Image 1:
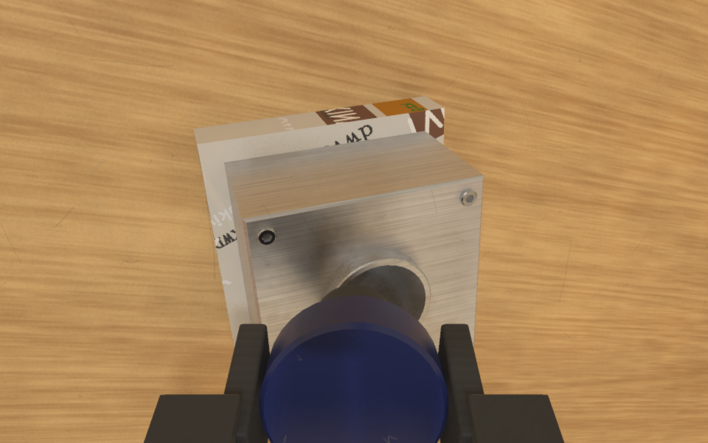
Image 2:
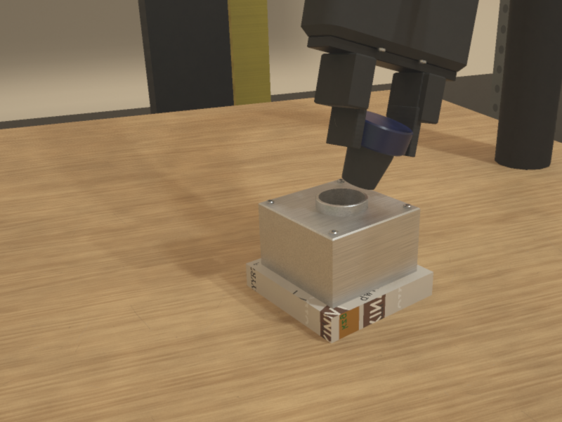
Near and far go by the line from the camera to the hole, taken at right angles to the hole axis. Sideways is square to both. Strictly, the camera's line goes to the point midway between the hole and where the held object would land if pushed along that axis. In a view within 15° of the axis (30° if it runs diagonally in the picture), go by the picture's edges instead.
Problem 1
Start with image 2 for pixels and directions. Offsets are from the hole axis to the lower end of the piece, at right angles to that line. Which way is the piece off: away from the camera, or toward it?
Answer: away

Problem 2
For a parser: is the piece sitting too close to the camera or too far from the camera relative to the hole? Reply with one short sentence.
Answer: It is too far from the camera.

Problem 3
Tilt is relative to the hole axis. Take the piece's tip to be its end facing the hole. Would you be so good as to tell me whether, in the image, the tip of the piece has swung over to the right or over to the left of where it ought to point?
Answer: It has swung 19° over to the left.

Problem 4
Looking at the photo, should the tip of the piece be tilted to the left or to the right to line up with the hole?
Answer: To the right.

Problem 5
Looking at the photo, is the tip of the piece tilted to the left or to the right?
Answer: To the left.

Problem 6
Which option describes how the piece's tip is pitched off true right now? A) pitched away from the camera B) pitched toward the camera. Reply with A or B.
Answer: B

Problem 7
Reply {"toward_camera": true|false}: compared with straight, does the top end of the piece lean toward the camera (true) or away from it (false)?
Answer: {"toward_camera": false}

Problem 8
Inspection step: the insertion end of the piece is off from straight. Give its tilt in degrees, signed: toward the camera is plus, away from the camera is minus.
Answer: 4°

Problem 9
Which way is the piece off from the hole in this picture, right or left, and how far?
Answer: Right, 10 mm

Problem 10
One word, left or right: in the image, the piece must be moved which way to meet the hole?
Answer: left

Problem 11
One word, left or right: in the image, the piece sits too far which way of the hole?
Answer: right
